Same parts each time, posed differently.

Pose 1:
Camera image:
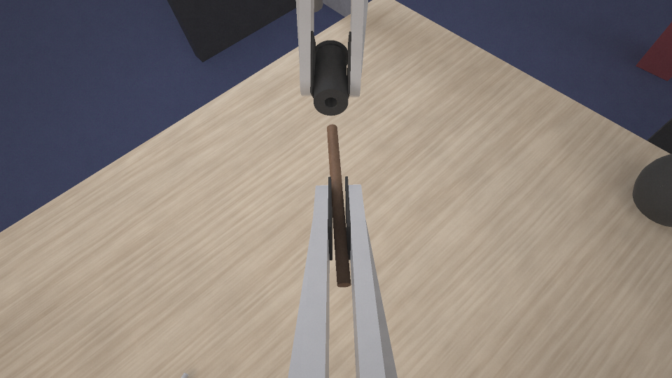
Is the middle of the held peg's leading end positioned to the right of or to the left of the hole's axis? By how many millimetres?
right, 0.4 mm

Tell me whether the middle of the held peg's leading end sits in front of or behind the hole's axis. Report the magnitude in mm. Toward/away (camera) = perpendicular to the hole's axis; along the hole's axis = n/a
behind, 3.8 mm

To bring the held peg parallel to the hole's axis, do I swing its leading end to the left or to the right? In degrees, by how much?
right, 3 degrees
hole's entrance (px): (330, 103)
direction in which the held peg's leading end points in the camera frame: [-0.06, -0.84, 0.54]

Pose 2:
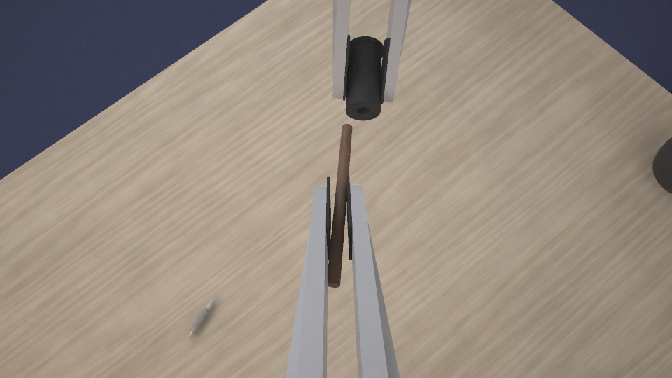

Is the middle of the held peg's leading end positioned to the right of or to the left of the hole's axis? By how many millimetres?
left, 6.4 mm

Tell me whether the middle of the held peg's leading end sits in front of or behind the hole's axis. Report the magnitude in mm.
behind, 0.5 mm

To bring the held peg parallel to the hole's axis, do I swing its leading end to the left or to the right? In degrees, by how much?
left, 2 degrees
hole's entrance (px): (363, 111)
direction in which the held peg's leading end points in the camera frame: [0.08, -0.84, 0.53]

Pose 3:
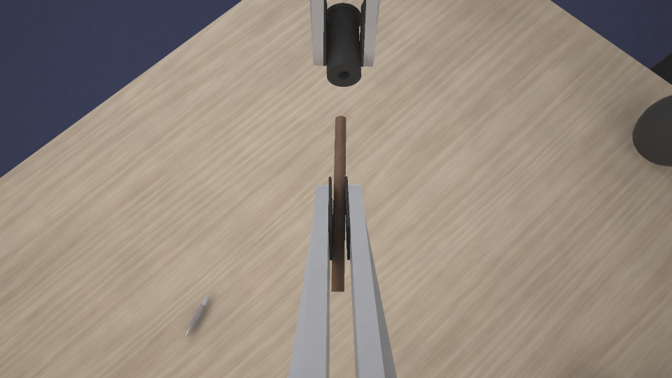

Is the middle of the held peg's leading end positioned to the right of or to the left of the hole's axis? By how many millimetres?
left, 1.9 mm

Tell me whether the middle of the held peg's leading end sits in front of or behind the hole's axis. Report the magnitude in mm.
in front, 1.6 mm

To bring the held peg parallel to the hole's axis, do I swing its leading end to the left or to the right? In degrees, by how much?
left, 2 degrees
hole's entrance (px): (344, 76)
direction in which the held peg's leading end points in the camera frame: [0.02, -0.93, 0.35]

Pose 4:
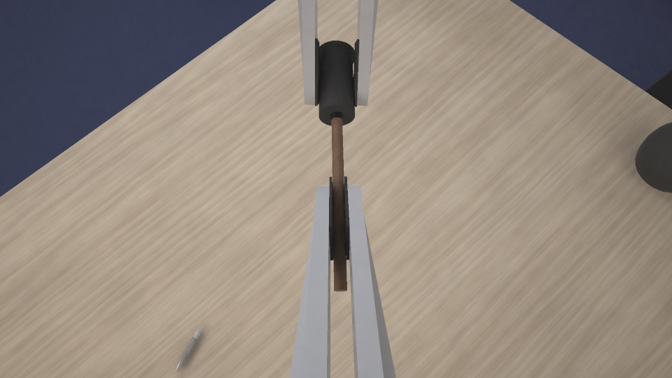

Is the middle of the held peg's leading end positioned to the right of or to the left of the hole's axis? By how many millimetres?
0.0 mm

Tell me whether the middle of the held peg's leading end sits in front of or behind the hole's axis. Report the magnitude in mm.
0.0 mm

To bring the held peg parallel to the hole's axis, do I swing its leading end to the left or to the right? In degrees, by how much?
0 degrees
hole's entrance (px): (336, 116)
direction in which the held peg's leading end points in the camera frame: [-0.02, -0.92, 0.40]

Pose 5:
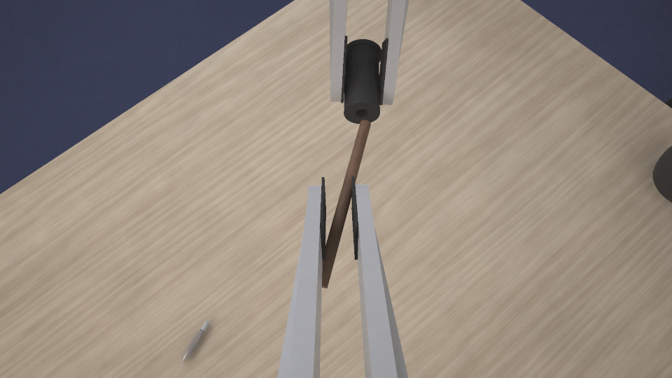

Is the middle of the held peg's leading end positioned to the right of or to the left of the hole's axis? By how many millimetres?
right, 1.6 mm

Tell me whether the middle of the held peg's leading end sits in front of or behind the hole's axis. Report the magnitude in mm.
behind, 0.2 mm

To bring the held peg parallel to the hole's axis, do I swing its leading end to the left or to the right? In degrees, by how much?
left, 13 degrees
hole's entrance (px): (361, 113)
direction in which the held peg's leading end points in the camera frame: [0.25, -0.88, 0.40]
